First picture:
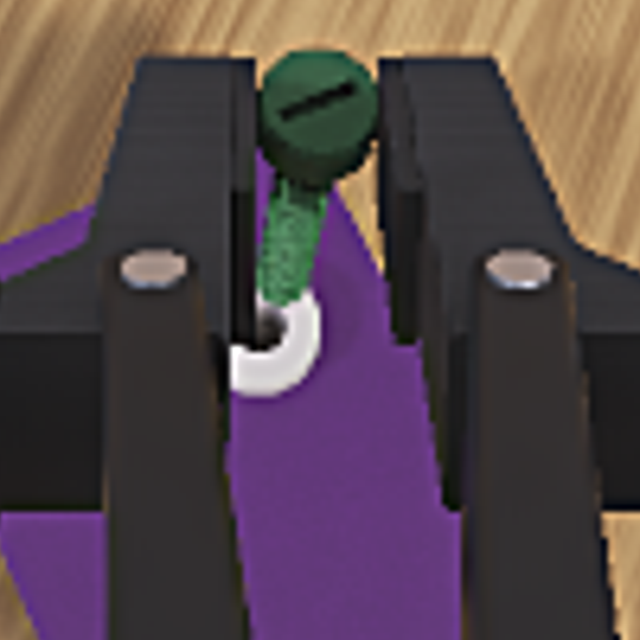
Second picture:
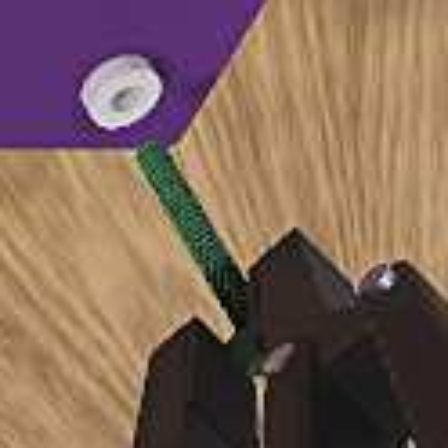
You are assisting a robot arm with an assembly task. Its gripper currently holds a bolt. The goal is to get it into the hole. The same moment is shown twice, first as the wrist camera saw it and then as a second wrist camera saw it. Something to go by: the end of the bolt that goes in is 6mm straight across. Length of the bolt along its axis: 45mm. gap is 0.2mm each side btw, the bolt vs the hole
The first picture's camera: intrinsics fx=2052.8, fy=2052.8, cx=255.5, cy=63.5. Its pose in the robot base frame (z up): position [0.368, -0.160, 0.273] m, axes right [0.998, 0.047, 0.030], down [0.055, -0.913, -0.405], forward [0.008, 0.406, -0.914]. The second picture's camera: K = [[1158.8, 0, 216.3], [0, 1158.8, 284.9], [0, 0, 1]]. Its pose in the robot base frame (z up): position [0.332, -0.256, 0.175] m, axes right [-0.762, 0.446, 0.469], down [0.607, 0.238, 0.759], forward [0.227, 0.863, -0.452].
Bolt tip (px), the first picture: [281, 281]
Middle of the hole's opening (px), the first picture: [259, 325]
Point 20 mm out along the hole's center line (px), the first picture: [265, 269]
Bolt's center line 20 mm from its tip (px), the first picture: [296, 210]
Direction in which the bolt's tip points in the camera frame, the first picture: [-0.07, 0.45, 0.89]
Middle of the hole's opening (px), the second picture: [126, 99]
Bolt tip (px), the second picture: [149, 150]
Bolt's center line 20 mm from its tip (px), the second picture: [201, 238]
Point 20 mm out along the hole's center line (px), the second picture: [177, 180]
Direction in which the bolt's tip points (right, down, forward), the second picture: [-0.47, -0.79, 0.40]
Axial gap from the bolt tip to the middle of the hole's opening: 10.2 mm
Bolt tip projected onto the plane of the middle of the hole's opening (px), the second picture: [124, 110]
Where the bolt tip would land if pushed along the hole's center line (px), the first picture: [277, 309]

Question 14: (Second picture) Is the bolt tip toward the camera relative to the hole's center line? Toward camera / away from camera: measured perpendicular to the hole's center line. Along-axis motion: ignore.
No

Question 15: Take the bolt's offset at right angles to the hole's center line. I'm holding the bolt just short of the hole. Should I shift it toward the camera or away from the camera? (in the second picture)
I should shift it toward the camera.

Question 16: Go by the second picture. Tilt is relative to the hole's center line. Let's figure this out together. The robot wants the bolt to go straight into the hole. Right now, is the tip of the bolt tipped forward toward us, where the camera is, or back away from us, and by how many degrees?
Forward toward us, 3 degrees.
